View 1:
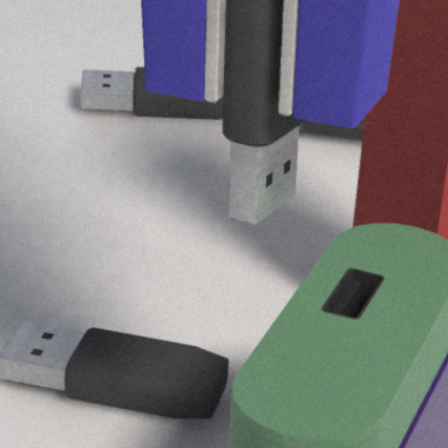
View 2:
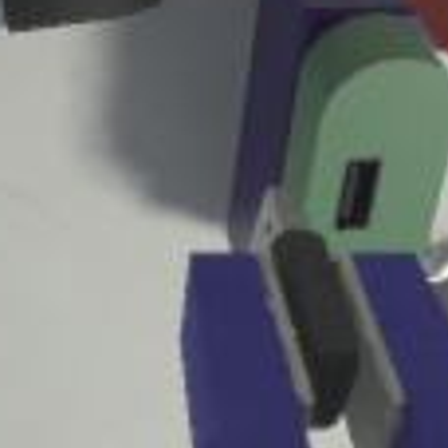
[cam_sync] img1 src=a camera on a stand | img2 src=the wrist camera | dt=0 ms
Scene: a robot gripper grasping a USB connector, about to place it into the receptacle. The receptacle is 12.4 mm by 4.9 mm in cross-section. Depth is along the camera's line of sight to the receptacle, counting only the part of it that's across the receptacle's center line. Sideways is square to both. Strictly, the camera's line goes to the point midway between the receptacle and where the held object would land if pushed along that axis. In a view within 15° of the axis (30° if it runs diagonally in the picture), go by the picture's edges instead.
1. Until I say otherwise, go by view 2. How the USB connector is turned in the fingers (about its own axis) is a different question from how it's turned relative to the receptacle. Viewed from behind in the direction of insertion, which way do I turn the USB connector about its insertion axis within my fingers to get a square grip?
Anticlockwise
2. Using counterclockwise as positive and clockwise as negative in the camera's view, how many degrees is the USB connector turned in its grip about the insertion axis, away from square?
-8°
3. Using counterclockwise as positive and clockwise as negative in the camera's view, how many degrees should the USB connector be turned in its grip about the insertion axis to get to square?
+8°
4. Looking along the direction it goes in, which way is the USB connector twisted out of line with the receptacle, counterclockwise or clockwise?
It's twisted 8° clockwise out of line.
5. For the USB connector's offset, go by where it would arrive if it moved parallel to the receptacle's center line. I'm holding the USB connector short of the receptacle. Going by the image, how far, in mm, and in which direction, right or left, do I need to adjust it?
13 mm, right
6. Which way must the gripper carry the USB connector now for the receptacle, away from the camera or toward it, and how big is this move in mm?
Away from the camera, 8 mm.
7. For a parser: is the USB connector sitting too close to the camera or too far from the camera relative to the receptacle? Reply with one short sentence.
It is too close to the camera.
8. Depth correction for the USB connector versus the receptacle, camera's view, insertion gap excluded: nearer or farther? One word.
farther
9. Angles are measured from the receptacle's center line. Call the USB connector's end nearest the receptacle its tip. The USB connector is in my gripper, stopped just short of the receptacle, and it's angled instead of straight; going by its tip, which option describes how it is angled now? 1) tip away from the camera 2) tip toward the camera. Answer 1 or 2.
1
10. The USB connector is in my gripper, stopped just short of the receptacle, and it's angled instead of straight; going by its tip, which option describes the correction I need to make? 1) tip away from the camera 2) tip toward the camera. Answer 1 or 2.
2
